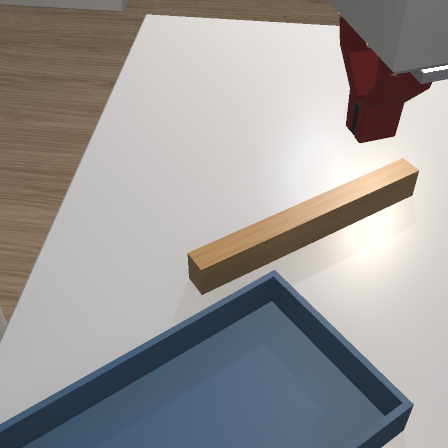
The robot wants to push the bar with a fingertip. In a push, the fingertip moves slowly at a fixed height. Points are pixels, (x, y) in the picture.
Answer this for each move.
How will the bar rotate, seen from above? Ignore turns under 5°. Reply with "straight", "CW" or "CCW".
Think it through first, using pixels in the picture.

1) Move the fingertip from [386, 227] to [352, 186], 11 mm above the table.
Center of mass: [309, 221]
Looking along the push, its line passes 48 mm right of the center of mass.
Pushing on the right turns it counterclockwise.
Answer: CCW
